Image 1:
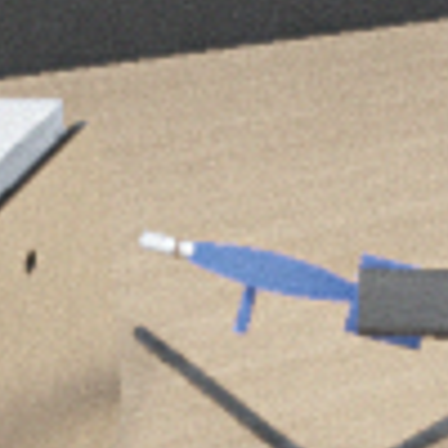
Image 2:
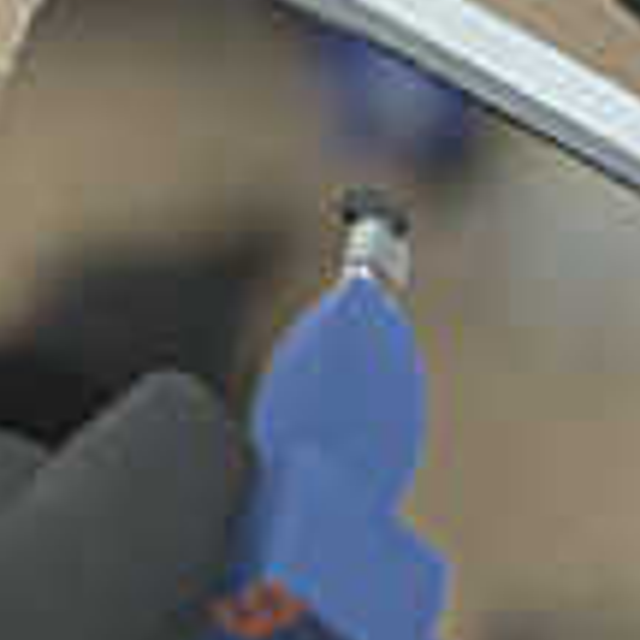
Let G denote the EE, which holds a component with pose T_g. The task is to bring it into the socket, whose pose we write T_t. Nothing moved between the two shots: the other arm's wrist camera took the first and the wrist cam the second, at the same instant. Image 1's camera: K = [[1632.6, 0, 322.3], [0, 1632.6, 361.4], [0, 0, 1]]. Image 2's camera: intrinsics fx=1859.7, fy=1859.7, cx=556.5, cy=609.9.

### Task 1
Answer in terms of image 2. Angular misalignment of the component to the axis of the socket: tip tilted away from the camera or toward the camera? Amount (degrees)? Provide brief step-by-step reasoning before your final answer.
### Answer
If it were straight, the component would be seen about 20° from end-on
It's seen about 34° from end-on
Its tail end leans 34 - 20 = 14° away from the camera, so its tip points toward the camera
Answer: toward, 14°

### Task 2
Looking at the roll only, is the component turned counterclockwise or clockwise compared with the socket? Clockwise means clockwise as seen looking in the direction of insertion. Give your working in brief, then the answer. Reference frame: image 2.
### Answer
Across its tip, its midline runs from [358, 221] to [402, 265]
Matched to the socket, that would run from [351, 229] to [409, 258]
So it's rolled about 21° clockwise
Answer: clockwise

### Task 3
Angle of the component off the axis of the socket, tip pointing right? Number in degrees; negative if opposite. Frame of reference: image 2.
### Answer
3

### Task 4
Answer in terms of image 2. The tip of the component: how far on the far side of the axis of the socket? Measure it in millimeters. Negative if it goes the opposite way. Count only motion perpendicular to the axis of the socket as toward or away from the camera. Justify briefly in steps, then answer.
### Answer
Image 2: tip at [380, 243], socket at [375, 215]
Image 1: tip at [143, 239], socket at [30, 262]
Let g be the gap along the axis, d the offset away from image 2's camera, and s the offset to the right in image 2
s ≈ 0.9 mm
In image 2 it looks 2.2 mm out along the axis: 0.33 g + 0.94 d - 0.01 s = 2.2
In image 1 it looks 19.3 mm out along the axis: 0.96 g + 0.18 d + 0.23 s = 19.3
Solving: g = 20.8 mm, d = -5.0 mm
Answer: -5.0
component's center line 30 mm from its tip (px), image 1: [310, 282]
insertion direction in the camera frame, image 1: [-0.99, -0.04, 0.12]
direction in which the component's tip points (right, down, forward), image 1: [-0.97, -0.25, -0.01]
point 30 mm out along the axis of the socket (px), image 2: [354, 341]
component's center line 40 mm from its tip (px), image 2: [303, 573]
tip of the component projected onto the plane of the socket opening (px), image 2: [392, 165]
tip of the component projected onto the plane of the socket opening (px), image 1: [27, 236]
